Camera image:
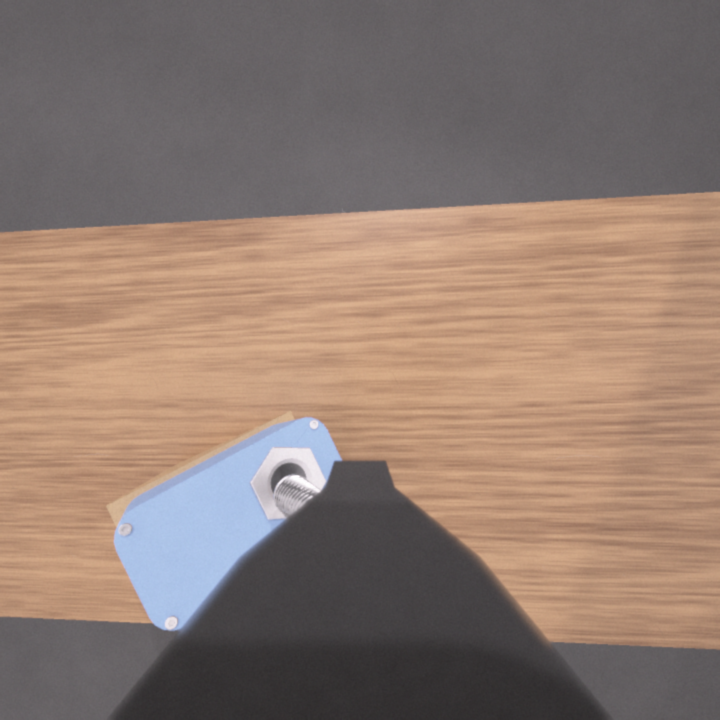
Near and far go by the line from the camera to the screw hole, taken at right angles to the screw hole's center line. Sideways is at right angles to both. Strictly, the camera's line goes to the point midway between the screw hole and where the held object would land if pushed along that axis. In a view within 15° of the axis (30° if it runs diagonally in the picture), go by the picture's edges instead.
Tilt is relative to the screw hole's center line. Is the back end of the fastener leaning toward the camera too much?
No
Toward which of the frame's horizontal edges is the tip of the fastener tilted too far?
Toward the top edge
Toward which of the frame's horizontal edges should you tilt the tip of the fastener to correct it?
Toward the bottom edge
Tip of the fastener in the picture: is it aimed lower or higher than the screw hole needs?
higher
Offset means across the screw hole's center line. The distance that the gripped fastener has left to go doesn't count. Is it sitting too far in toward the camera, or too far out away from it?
Too far in toward the camera
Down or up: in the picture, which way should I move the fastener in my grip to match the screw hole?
up
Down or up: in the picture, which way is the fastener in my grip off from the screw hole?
down
